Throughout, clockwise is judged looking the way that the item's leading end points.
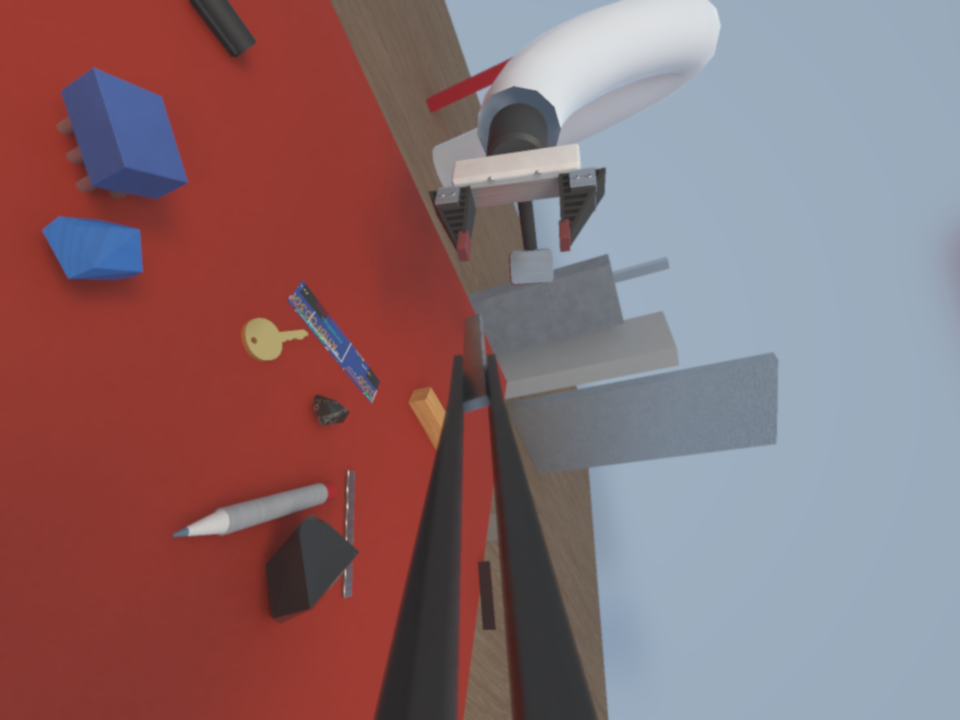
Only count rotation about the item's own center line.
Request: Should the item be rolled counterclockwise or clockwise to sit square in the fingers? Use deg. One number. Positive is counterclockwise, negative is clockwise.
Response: -18

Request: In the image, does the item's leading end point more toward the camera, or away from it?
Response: away
